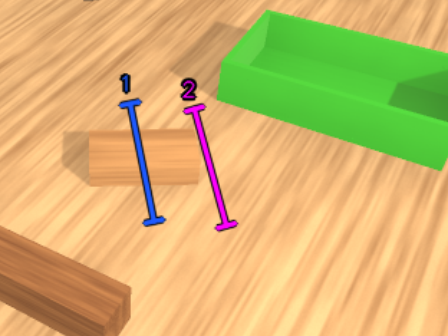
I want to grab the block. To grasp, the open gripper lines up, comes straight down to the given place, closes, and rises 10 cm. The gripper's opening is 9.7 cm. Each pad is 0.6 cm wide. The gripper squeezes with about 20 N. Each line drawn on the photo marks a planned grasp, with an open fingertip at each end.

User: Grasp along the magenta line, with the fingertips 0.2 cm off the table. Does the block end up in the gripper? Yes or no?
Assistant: No
